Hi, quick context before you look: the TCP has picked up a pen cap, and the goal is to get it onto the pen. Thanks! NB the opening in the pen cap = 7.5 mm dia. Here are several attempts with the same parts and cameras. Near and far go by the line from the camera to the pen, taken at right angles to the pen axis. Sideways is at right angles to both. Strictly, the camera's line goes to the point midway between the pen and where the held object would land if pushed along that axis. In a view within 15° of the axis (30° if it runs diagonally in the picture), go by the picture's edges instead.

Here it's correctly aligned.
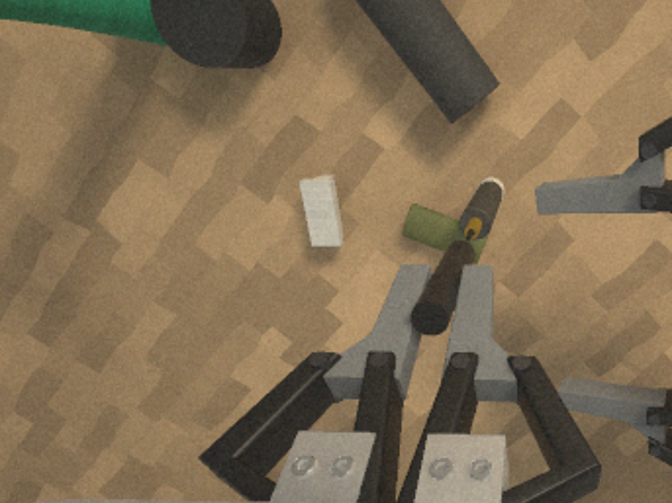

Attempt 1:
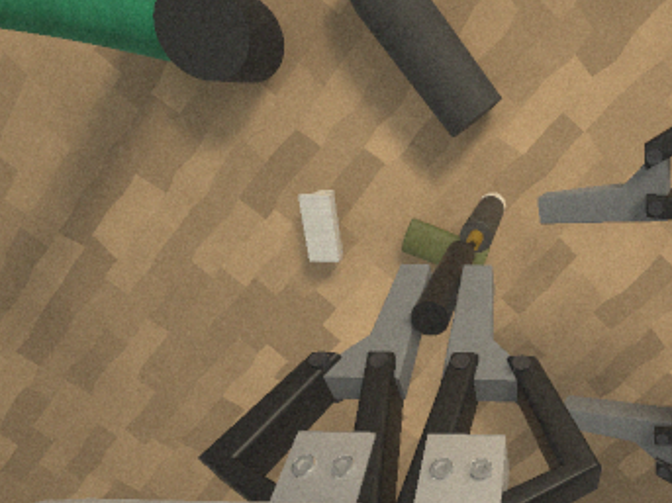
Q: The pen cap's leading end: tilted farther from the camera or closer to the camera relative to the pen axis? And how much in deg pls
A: 2.4° closer
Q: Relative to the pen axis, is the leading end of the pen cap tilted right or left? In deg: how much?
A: 1.4° left
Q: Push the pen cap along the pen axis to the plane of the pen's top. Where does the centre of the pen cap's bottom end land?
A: (466, 244)

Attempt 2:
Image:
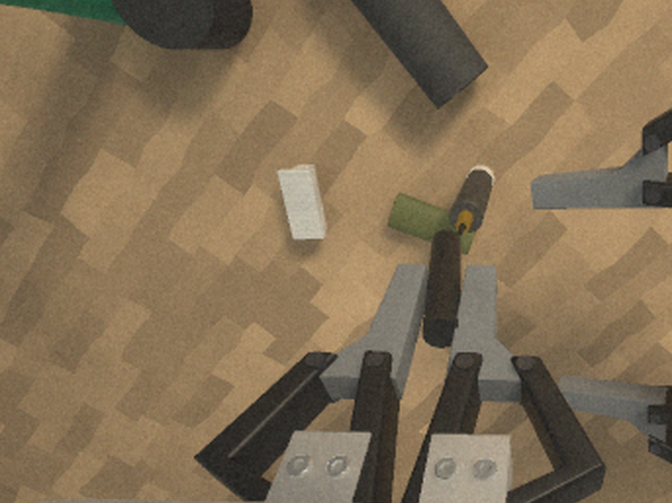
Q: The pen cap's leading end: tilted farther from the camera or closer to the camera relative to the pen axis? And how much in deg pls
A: 5.1° closer
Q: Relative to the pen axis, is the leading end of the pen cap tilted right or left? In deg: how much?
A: 9.7° left
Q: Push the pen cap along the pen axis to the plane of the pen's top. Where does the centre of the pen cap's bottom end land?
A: (450, 232)

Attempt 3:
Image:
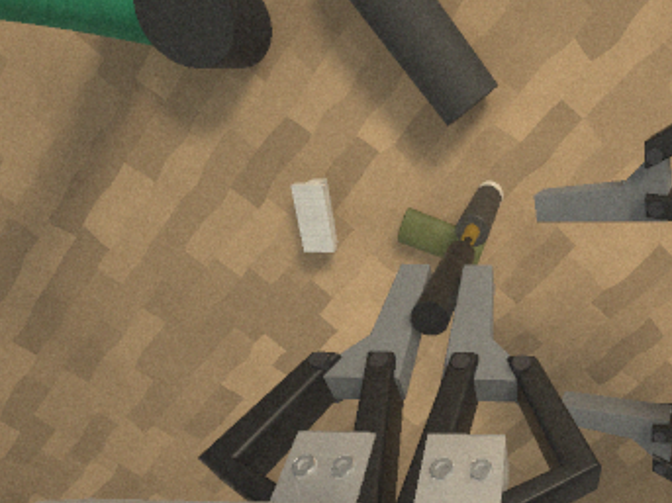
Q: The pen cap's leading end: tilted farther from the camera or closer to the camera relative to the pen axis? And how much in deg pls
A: 0.0°
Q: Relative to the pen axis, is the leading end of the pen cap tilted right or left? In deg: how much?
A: 0.0°
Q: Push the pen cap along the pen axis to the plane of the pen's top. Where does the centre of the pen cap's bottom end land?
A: (464, 245)

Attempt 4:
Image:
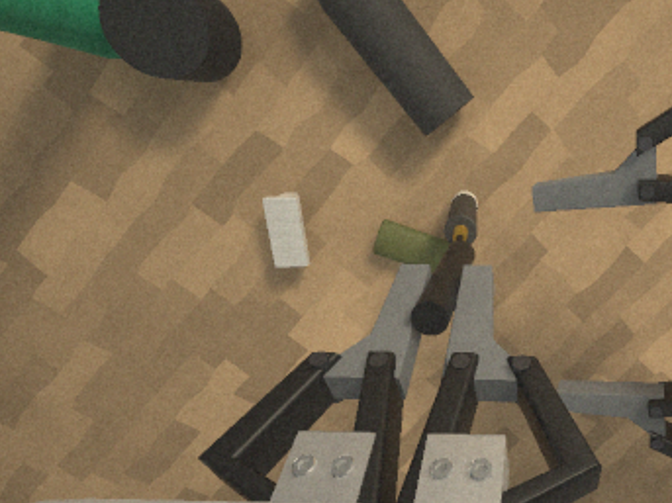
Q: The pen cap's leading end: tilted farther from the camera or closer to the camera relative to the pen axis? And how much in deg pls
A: 5.3° closer
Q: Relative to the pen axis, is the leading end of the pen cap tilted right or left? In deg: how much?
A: 6.9° right
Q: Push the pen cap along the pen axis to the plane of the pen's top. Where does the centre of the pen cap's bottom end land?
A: (462, 242)

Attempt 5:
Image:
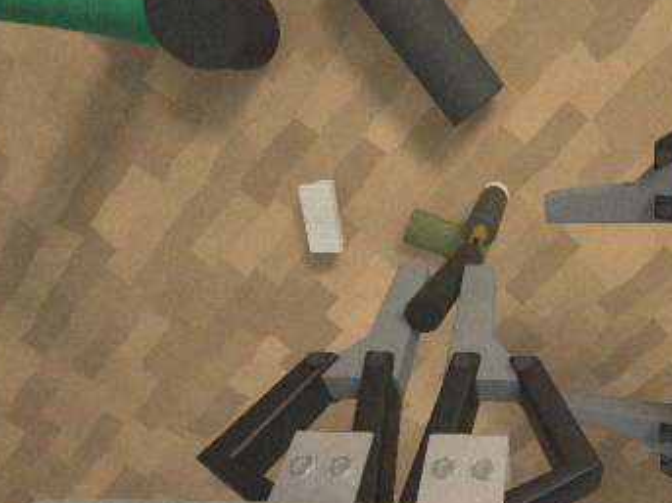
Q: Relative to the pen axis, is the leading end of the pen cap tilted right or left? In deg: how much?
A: 5.8° right
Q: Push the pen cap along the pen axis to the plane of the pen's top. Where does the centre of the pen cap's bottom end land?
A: (473, 247)

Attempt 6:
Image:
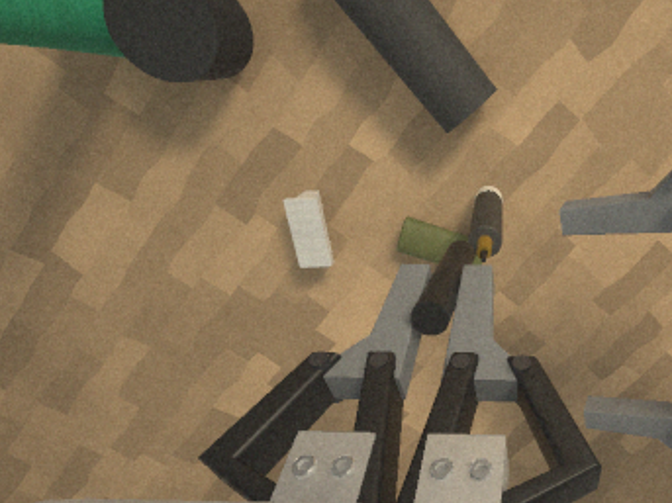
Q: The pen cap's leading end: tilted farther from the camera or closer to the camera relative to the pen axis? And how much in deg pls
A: 0.8° farther
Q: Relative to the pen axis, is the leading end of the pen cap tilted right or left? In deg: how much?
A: 5.2° right
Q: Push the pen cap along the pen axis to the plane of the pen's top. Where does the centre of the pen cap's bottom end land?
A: (462, 249)

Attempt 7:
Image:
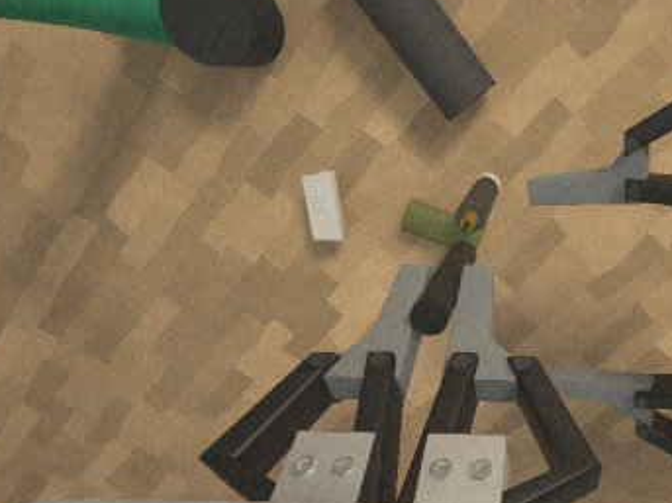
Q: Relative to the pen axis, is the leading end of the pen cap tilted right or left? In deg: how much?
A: 1.0° right
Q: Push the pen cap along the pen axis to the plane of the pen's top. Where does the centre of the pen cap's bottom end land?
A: (473, 231)
